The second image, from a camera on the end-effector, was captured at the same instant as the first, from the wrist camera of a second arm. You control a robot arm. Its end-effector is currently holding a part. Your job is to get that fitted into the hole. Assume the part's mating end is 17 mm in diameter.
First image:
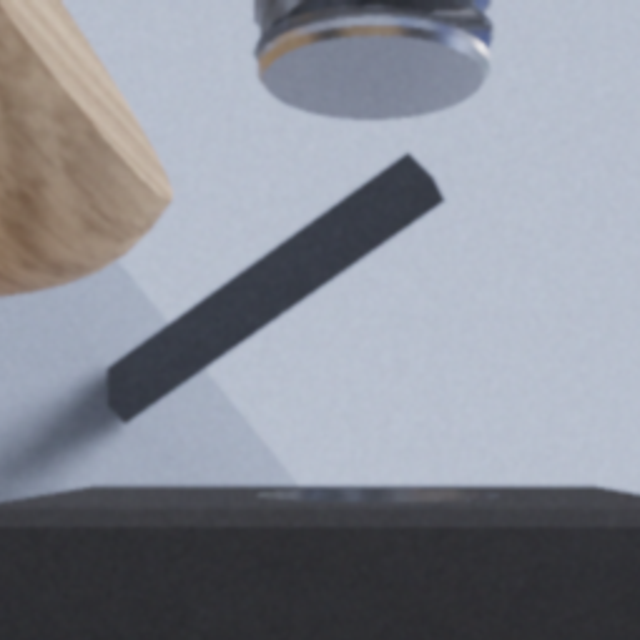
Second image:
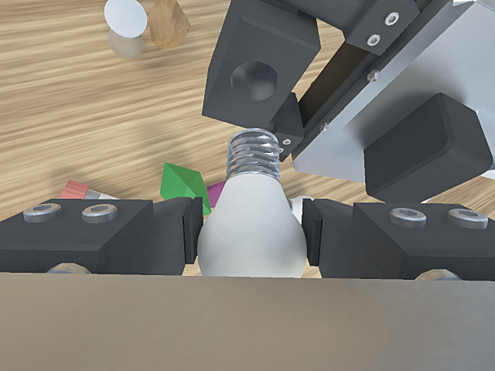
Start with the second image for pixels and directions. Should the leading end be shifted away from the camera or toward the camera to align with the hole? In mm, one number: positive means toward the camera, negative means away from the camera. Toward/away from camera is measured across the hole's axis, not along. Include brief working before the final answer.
The second image: leading end at (253, 143), hole at (254, 82)
The first image: leading end at (373, 83), hole at (377, 494)
Let g be the gap along the axis, d the offset away from the second image's camera, and s the offset to the right in the second image
s ≈ 0.0 mm
In the second image it looks 19.0 mm out along the axis: 0.64 g + 0.76 d = 19.0
In the first image it looks 28.7 mm out along the axis: 1.0 g - 0.02 d - 0.05 s = 28.7
Solving: g = 28.7 mm, d = 0.8 mm
Answer: +0.8
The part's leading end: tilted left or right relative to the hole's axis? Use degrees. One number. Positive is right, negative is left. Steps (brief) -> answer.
Leading end at (253, 143)
30 mm back along its center line: (252, 229)
If it were straight, that would be at (251, 229)
The difference has a component of 0.3 px right
At about 3.61 px/mm, that's 0.3 / 3.61 = 0.1 mm
Its back end leans asin(0.1 / 30) = 0° that way
Answer: 0
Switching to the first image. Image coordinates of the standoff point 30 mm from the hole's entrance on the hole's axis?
(380, 65)
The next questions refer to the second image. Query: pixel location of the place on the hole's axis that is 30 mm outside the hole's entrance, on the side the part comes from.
(253, 145)
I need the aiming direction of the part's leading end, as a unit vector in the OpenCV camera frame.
[0.02, -0.87, 0.50]
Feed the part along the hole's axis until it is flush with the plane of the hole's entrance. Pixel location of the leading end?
(254, 83)
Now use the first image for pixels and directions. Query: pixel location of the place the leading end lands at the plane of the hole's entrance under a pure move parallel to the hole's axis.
(371, 494)
